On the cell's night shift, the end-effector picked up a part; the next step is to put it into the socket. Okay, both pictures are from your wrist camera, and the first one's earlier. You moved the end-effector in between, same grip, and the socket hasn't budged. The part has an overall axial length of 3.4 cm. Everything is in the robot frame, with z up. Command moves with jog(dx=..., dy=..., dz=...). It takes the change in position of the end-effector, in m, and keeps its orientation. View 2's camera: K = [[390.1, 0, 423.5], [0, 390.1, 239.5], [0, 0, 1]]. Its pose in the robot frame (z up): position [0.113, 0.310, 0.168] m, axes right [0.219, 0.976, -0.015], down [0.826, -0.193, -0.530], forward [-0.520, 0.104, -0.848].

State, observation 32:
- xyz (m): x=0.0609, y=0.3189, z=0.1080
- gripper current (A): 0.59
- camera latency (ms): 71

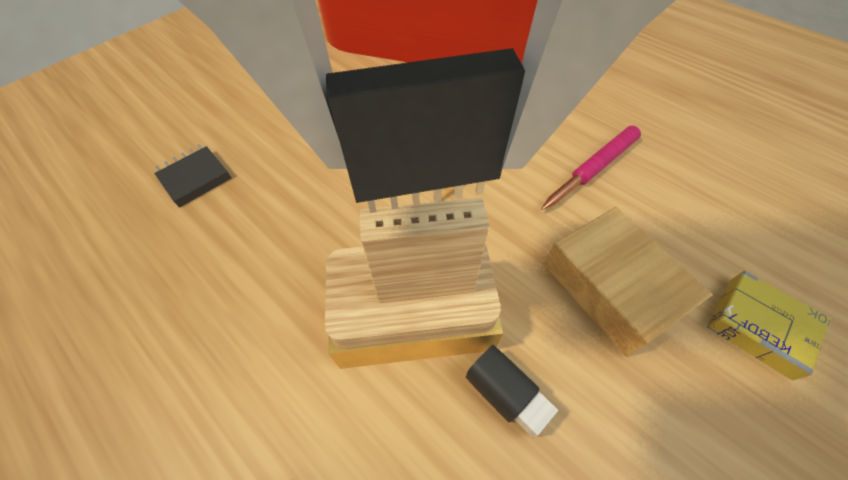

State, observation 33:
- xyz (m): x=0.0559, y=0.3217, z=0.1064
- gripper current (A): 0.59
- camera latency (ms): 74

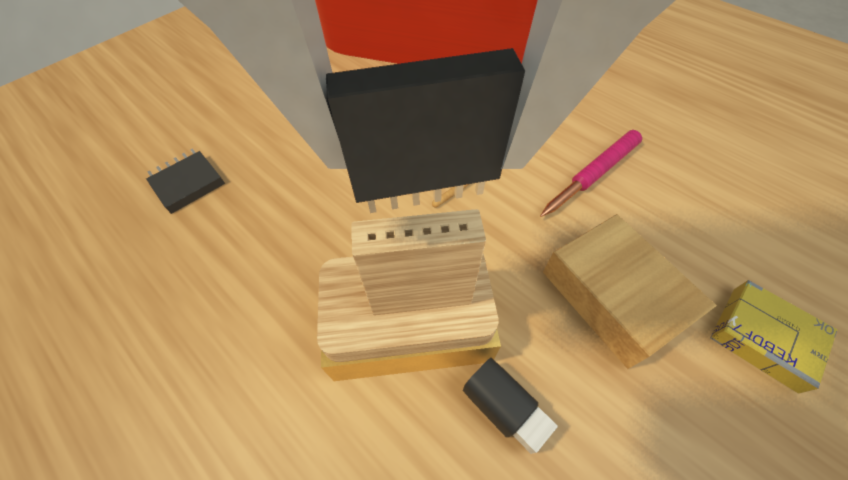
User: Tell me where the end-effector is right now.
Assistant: x=0.0559, y=0.3217, z=0.1064
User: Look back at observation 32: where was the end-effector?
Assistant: x=0.0609, y=0.3189, z=0.1080
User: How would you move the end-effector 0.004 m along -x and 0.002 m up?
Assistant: jog(dx=-0.0040, dy=0.0000, dz=0.0020)
